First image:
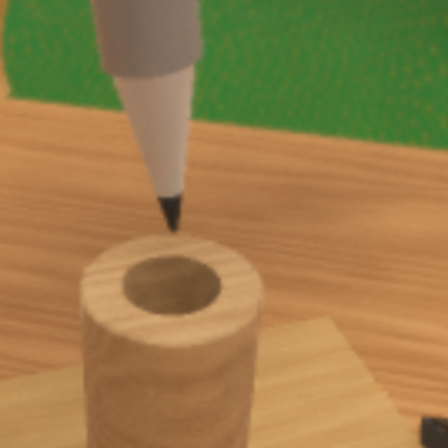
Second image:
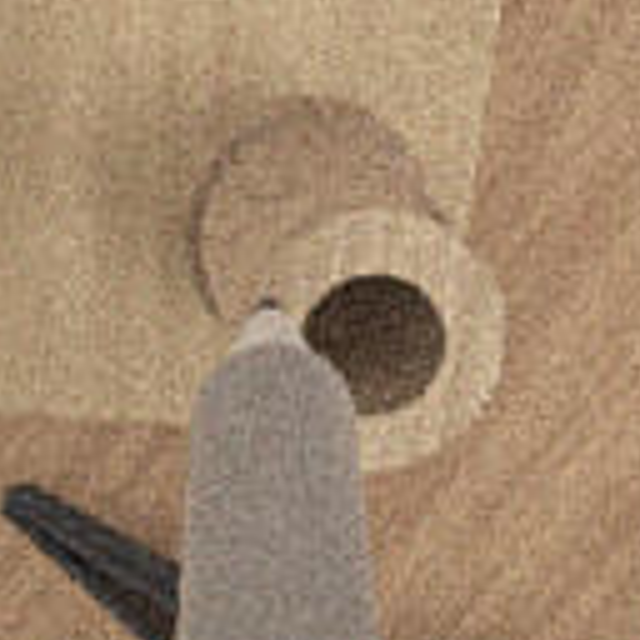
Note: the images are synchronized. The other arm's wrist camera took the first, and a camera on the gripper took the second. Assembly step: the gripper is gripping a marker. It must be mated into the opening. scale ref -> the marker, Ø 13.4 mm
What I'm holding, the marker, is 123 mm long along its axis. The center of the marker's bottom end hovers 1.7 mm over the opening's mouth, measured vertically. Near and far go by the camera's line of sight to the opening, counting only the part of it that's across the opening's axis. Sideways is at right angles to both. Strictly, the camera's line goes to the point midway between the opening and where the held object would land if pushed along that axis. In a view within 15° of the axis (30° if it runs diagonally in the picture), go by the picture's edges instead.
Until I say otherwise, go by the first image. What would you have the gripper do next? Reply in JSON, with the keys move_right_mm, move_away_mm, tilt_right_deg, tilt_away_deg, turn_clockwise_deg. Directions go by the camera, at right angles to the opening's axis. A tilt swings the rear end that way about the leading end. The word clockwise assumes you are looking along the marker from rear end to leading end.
{"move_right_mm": -0.2, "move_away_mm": -11.2, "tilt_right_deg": 8, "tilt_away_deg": -2, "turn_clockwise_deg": 0}
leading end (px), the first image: (174, 230)
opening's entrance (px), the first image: (171, 284)
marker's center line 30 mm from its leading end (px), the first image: (148, 31)
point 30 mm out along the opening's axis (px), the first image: (176, 82)
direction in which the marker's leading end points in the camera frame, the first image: [0.14, 0.80, 0.58]
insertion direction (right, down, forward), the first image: [0.00, 0.78, 0.62]
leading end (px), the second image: (268, 303)
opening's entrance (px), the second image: (372, 346)
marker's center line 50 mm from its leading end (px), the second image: (276, 554)
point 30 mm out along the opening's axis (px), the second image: (427, 448)
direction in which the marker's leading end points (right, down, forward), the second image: [0.09, -0.49, 0.87]
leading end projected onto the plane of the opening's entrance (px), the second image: (266, 298)
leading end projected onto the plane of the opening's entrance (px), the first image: (173, 239)
